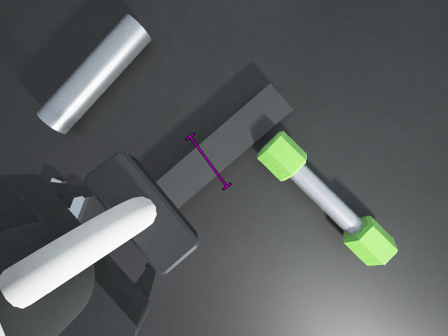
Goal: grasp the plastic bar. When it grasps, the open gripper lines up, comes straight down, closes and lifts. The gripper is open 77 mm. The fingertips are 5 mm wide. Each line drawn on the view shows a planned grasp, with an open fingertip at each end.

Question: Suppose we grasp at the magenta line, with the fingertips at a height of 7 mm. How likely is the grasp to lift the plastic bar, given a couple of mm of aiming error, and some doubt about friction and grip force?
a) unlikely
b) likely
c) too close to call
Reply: b
